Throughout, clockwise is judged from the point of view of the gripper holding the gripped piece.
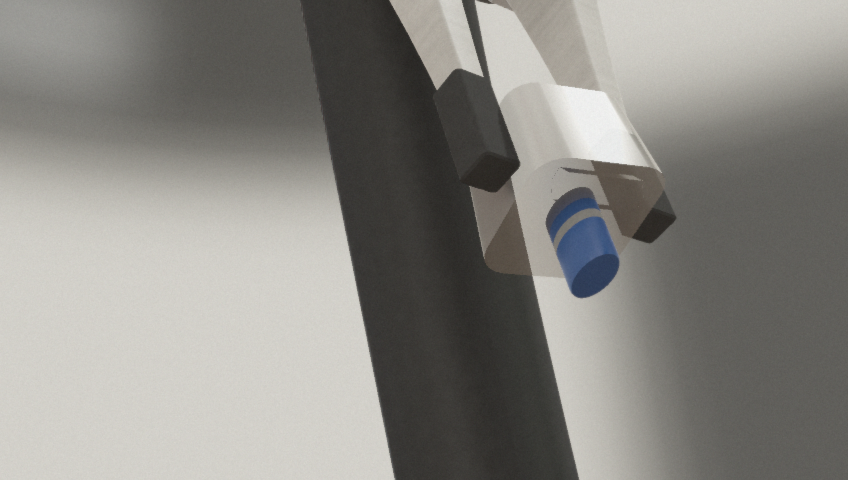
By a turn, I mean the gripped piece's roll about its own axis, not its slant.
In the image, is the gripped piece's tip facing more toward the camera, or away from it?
toward
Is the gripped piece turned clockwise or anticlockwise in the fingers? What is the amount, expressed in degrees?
13.4° clockwise
